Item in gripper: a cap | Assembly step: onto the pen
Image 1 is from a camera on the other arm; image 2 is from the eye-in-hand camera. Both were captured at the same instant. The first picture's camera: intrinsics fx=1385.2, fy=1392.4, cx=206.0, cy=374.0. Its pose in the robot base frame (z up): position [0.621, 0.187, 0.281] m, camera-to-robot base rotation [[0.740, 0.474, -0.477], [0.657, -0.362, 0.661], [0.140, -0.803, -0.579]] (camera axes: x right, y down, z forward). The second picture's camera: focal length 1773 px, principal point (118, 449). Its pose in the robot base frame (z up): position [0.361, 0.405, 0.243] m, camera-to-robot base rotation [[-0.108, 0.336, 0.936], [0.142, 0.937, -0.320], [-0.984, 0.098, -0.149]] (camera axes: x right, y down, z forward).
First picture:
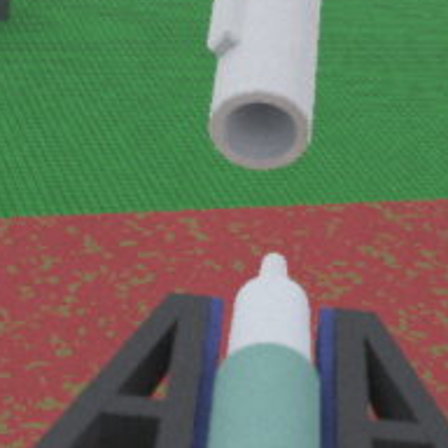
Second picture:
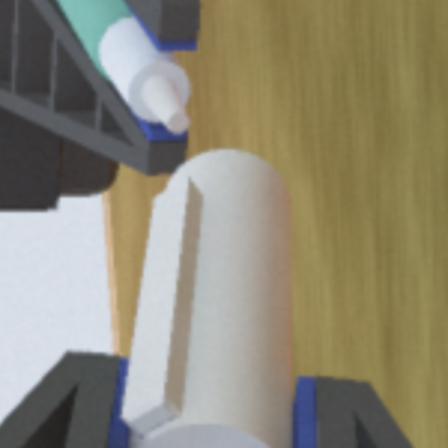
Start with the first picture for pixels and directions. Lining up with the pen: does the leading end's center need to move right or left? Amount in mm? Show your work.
Leading end at (259, 132), pen at (274, 263)
Gap along the axis ≈ 30.4 mm
Pushed straight on, it lands at (249, 239)
Its miss has a component of 25.9 px left
Scale that way ≈ 8.81 px/mm
Offset = 25.9 / 8.81 = 2.9 mm
Answer: 2.9 mm right
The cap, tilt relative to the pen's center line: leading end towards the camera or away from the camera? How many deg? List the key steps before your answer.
Leading end at (259, 132)
20 mm back along its center line: (269, 38)
If it were straight, that would be at (264, 76)
The difference has a component of 40.2 px towards the camera
At about 6.82 px/mm, that's 40.2 / 6.82 = 5.9 mm
Its rear end leans asin(5.9 / 20) = 17° that way, so its leading end points away from the camera
Answer: 17 degrees away
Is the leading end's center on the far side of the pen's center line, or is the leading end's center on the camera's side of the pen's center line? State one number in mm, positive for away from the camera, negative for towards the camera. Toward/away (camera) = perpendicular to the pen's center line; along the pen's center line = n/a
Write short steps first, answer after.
The first picture: leading end at (259, 132), pen at (274, 263)
The second picture: leading end at (226, 208), pen at (178, 122)
Let g be the gap along the axis, d the offset away from the first picture's camera, and s the offset to the right in the first picture
s ≈ -2.9 mm
In the first picture it looks 17.0 mm out along the axis: 0.48 g - 0.88 d - 0.02 s = 17.0
In the second picture it looks 10.2 mm out along the axis: 0.45 g + 0.53 d + 0.72 s = 10.2
Solving: g = 30.4 mm, d = -2.7 mm
Answer: -2.7
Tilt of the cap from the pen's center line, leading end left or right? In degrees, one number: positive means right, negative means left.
-1
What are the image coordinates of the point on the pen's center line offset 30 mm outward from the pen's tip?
(280, 155)
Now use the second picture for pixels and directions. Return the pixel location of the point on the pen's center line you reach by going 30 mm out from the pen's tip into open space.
(247, 231)
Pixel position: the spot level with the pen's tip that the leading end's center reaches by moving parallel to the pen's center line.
(158, 99)
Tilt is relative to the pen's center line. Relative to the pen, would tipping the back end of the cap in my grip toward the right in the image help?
Yes
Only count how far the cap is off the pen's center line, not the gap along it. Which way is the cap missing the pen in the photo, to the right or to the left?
It's missing it to the left.
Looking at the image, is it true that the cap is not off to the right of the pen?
Yes
